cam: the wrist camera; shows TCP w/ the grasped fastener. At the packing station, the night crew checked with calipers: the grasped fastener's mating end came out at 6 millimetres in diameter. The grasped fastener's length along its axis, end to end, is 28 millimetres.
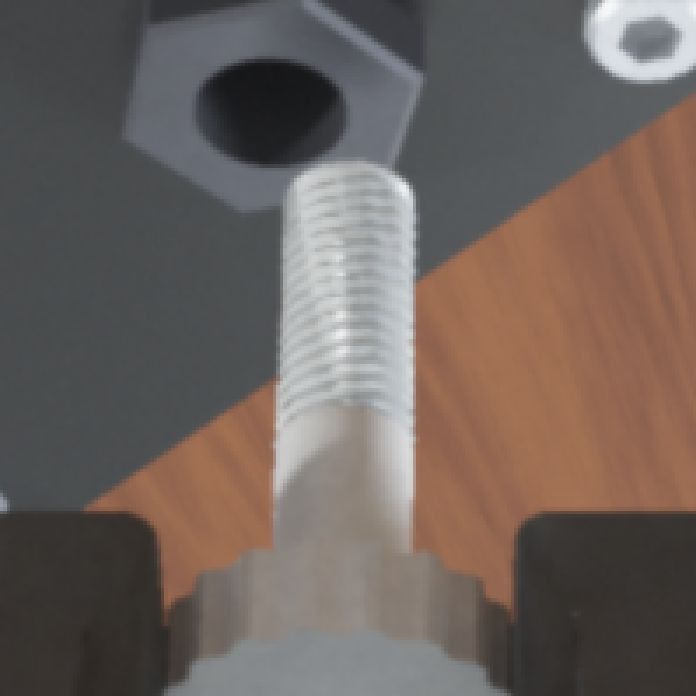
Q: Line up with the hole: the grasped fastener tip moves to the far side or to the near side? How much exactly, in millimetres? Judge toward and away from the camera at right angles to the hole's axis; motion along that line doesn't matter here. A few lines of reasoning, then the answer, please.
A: Tip at (349, 202), hole at (271, 114)
Gap along the axis ≈ 5.2 mm
Pushed straight in, it lands at (351, 119)
Its miss has a component of 1.3 px to the far side
Scale that way ≈ 15.12 px/mm
Offset = 1.3 / 15.12 = 0.1 mm
So: Near side, 0.1 mm
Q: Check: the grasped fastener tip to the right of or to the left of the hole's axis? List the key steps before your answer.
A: Tip at (349, 202), hole at (271, 114)
Gap along the axis ≈ 5.2 mm
Pushed straight in, it lands at (351, 119)
Its miss has a component of 80.7 px right
Scale that way ≈ 21.37 px/mm
Offset = 80.7 / 21.37 = 3.8 mm
So: Right
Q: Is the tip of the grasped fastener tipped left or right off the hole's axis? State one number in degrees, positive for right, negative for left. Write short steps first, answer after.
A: Tip at (349, 202)
20 mm back along its center line: (341, 559)
If it were straight, that would be at (341, 559)
The difference has a component of 0.0 px left
At about 24.02 px/mm, that's 0.0 / 24.02 = 0.0 mm
Its rear end leans asin(0.0 / 20) = 0° that way
So: 0
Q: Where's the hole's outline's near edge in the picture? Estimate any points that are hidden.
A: (272, 58)
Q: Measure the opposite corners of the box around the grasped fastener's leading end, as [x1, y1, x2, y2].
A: [286, 158, 412, 244]
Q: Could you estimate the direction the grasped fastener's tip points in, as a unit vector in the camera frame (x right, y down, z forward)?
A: [0.00, -0.83, 0.56]
